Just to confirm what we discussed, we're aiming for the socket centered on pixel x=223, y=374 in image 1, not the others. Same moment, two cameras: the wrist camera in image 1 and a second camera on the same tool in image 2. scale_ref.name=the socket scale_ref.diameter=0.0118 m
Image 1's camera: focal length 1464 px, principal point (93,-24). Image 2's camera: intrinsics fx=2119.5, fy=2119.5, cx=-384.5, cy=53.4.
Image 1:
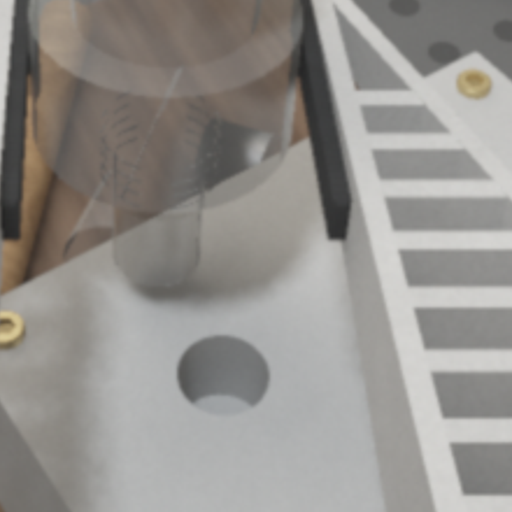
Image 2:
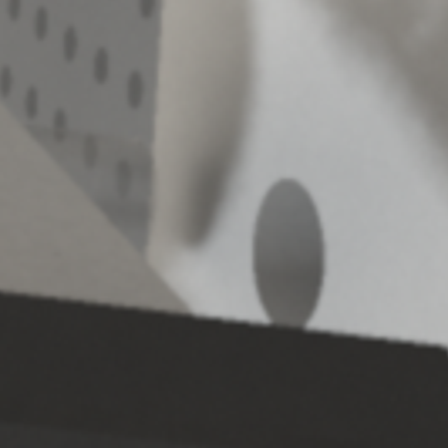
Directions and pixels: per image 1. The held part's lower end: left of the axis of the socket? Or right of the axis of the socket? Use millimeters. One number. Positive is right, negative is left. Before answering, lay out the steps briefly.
Tip at (156,255), socket at (223,374)
Gap along the axis ≈ 5.5 mm
Pushed straight in, it lands at (156,280)
Its miss has a component of 66.3 px left
Scale that way ≈ 7.63 px/mm
Offset = 66.3 / 7.63 = 8.7 mm
Answer: -8.7
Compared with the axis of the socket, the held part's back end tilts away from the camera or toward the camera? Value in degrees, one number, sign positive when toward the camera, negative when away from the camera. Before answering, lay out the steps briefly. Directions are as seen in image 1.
If it were straight, the held part would be seen about 37° from end-on
It's seen about 44° from end-on
Its back end leans 44 - 37 = 7° away from the camera, so its tip points toward the camera
Answer: -7
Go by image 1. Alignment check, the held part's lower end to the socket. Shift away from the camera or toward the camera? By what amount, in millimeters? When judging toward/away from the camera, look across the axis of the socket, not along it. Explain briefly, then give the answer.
Image 1: tip at (156,255), socket at (223,374)
Image 2: tip at (132,207), socket at (287,255)
Let g be the gap along the axis, d the offset away from image 1's camera, and s the offset to the right in image 1
s ≈ -8.7 mm
In image 1 it looks 14.8 mm out along the axis: 0.55 g + 0.84 d + 0.03 s = 14.8
In image 2 it looks 12.3 mm out along the axis: 0.89 g + 0.32 d - 0.31 s = 12.3
Solving: g = 5.7 mm, d = 14.2 mm
Answer: Toward, 14.2 mm
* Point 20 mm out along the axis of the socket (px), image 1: (225,279)
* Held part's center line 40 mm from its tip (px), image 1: (164,14)
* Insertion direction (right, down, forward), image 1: [0.04, 0.75, 0.67]
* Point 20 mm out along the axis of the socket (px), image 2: (36,251)
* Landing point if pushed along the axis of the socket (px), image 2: (195,208)
